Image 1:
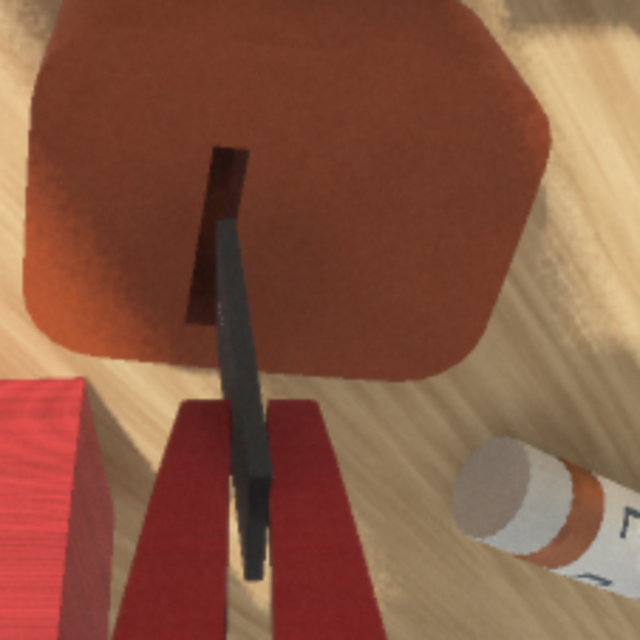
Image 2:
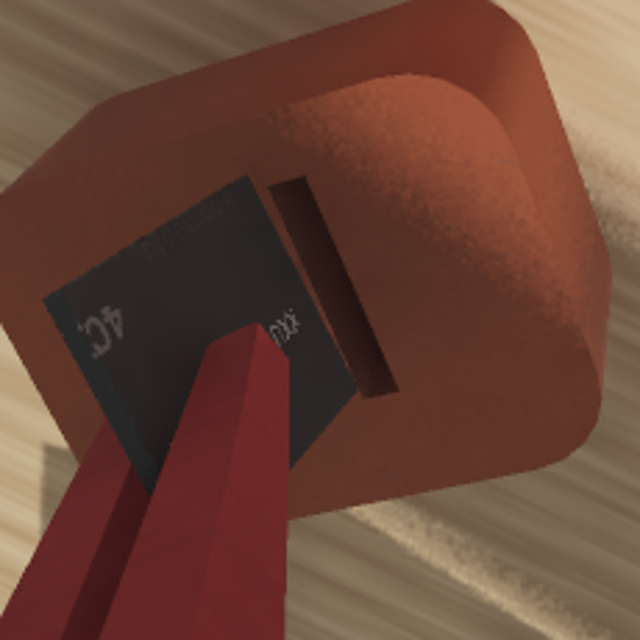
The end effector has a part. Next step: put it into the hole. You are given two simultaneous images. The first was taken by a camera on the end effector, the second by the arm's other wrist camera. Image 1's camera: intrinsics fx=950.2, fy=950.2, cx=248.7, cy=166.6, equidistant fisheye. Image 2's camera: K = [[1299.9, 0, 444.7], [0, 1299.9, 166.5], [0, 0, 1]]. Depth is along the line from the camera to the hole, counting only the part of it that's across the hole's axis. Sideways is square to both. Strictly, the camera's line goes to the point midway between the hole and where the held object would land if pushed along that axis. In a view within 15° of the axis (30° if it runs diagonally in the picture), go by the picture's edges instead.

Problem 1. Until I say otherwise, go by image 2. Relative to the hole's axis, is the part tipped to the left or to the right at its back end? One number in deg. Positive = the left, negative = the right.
11
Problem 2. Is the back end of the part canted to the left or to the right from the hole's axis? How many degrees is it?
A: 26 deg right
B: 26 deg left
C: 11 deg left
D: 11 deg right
C
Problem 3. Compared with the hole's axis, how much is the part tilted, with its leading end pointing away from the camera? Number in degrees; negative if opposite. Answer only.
4
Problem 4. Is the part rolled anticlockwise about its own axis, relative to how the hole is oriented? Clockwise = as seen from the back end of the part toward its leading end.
Yes
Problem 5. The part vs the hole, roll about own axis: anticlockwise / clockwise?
Anticlockwise
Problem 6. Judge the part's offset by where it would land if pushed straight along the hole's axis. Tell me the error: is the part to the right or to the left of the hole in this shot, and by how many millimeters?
To the left, 4 millimeters
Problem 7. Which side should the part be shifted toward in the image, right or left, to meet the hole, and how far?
Right, 4 mm
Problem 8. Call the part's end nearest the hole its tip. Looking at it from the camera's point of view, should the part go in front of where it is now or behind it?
behind
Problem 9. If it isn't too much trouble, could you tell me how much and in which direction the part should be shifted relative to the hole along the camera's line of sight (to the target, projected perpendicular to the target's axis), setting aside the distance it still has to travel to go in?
1 mm away from the camera
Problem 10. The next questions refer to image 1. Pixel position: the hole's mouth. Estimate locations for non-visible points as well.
(215, 242)
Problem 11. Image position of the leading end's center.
(225, 290)
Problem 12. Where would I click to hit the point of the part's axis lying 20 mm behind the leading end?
(244, 433)
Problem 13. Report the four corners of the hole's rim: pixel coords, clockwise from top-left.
(213, 145), (250, 149), (216, 326), (184, 323)
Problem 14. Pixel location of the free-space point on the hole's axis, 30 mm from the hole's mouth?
(223, 424)
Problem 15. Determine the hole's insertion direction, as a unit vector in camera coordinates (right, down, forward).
[-0.05, -0.51, 0.86]
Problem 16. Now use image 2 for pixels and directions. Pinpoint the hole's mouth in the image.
(335, 291)
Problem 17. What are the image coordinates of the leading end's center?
(295, 285)
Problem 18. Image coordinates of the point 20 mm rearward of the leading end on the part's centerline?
(200, 369)
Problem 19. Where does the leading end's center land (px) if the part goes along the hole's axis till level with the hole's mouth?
(307, 264)
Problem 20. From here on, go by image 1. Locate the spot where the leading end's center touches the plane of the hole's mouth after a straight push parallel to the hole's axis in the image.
(224, 268)
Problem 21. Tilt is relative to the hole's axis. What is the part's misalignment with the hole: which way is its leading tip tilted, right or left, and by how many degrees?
Left, 3 degrees
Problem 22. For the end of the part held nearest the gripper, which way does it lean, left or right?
right
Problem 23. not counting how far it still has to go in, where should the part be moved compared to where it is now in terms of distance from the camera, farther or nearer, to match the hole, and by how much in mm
nearer, 4 mm
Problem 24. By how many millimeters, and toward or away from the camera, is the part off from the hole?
4 mm away from the camera.
